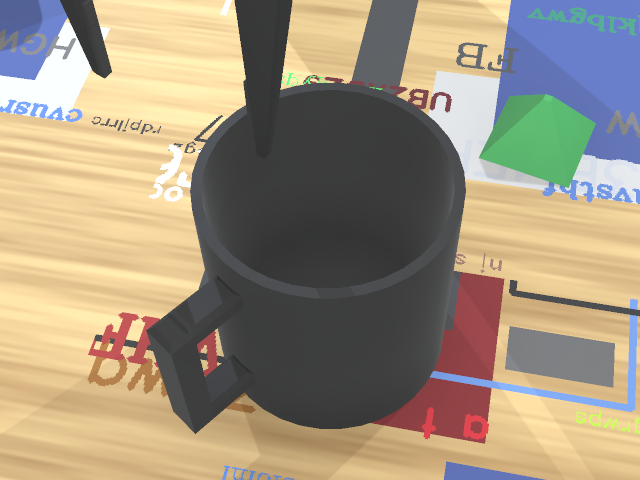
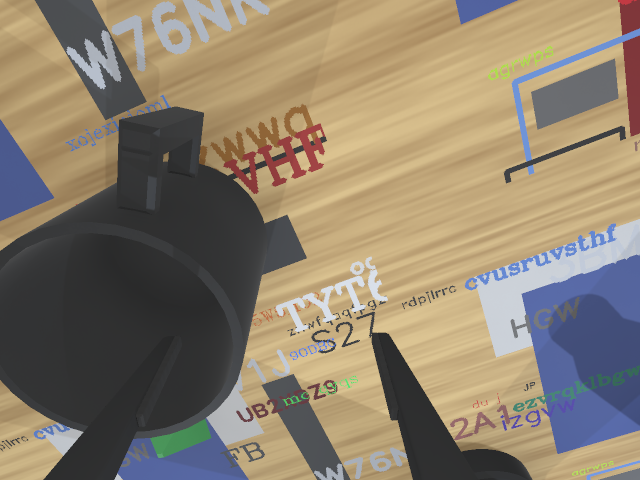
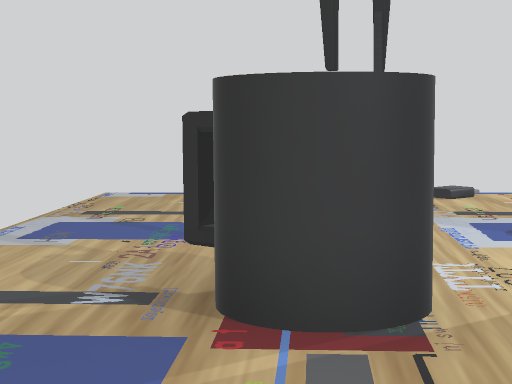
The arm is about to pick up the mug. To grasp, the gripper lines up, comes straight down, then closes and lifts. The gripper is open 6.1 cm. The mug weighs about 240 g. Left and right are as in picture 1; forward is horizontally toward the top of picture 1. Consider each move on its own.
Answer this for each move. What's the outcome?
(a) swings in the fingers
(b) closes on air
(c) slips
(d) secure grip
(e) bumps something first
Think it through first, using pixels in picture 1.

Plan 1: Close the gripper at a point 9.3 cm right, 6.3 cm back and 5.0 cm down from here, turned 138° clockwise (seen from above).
Open fingertips: [376, 365] and [556, 338]
Their height above the table: 4.4 cm
Way in: a finger hits the mug at [378, 290].
Answer: e

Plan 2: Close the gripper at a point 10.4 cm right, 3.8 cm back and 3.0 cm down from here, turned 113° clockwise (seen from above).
Open fingertips: [423, 300] and [568, 213]
Their height above the table: 6.4 cm
Way in: a finger hits the mug at [428, 260].
Answer: e
